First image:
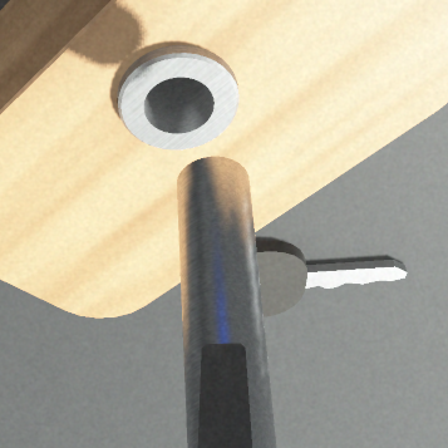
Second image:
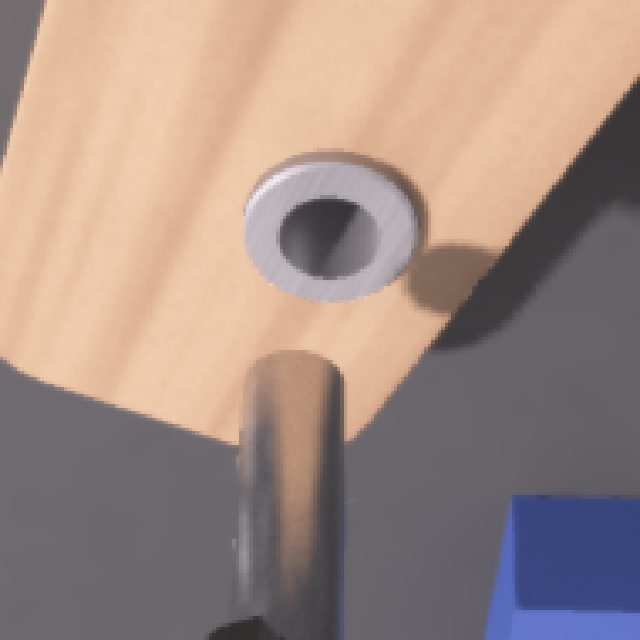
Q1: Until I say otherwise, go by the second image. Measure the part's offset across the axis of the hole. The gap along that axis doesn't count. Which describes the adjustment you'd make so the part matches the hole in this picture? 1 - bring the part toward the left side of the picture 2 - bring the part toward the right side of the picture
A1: 2
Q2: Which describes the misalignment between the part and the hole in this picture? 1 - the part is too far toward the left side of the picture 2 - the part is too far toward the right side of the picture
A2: 1
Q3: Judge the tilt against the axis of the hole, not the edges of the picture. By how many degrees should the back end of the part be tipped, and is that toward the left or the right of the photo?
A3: 2°, toward the left.
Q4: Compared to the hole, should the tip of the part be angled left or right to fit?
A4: Right.
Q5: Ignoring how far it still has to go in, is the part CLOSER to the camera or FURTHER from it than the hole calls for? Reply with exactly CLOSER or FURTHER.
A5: FURTHER
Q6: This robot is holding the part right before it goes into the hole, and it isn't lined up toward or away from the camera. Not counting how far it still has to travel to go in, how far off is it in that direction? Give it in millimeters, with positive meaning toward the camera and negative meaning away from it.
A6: -3 mm
